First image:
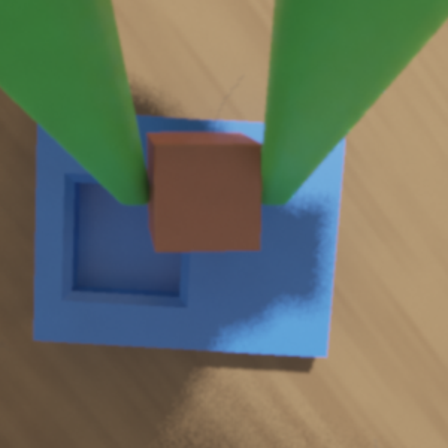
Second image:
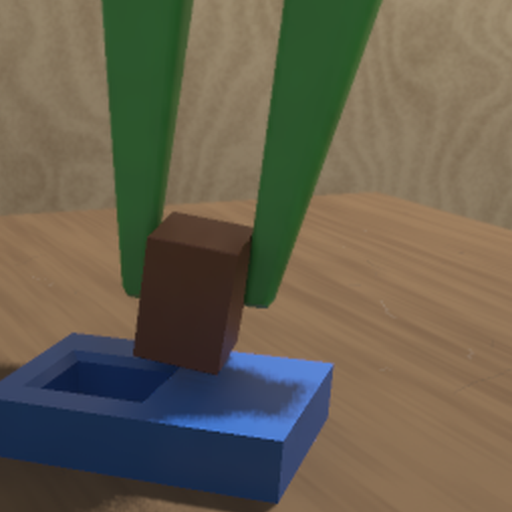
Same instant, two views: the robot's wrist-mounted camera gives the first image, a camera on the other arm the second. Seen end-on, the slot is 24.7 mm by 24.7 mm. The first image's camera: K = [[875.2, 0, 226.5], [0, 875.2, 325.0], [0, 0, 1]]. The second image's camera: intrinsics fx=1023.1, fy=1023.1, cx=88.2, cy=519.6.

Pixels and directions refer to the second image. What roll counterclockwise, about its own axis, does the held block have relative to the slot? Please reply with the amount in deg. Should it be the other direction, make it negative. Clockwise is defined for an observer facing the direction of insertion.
+3
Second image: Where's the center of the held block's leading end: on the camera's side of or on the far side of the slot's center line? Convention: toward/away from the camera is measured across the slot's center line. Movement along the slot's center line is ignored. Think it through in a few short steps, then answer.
Leading end at (186, 349), slot at (105, 374)
Gap along the axis ≈ 3.3 mm
Pushed straight in, it lands at (185, 363)
Its miss has a component of 12.4 px away from the camera
Scale that way ≈ 1.37 px/mm
Offset = 12.4 / 1.37 = 9.1 mm
So: Far side
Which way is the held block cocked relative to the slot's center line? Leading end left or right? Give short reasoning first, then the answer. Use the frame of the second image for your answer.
Leading end at (186, 349)
20 mm back along its center line: (198, 268)
If it were straight, that would be at (189, 264)
The difference has a component of 8.6 px right
At about 4.44 px/mm, that's 8.6 / 4.44 = 1.9 mm
Its rear end leans asin(1.9 / 20) = 5° that way, so its leading end points left
So: Left
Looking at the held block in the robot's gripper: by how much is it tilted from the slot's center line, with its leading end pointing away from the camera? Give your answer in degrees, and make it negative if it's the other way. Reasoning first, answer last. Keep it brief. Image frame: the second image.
Leading end at (186, 349)
20 mm back along its center line: (198, 268)
If it were straight, that would be at (189, 264)
The difference has a component of 2.6 px towards the camera
At about 1.04 px/mm, that's 2.6 / 1.04 = 2.5 mm
Its rear end leans asin(2.5 / 20) = 7° that way, so its leading end points away from the camera
So: +7
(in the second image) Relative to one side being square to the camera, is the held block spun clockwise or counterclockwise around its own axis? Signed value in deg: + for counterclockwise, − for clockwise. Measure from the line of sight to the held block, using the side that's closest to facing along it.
-11
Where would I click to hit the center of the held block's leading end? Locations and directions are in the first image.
(194, 179)
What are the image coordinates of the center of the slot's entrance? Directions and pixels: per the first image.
(126, 241)
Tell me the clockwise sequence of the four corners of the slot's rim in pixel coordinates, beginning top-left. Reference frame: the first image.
(73, 182), (184, 189), (179, 298), (70, 292)
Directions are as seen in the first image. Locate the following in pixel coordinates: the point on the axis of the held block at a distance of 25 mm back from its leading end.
(206, 196)
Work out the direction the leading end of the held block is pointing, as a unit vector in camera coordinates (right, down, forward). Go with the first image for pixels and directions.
[-0.13, -0.29, 0.95]
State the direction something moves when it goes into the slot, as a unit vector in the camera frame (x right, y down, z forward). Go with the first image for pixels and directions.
[0.00, -0.20, 0.98]
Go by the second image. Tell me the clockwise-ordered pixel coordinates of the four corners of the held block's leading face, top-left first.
(157, 325), (237, 343), (217, 376), (132, 356)
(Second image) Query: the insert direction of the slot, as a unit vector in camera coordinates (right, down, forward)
[0.00, 0.89, 0.45]
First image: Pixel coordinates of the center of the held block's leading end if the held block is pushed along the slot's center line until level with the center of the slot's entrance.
(194, 179)
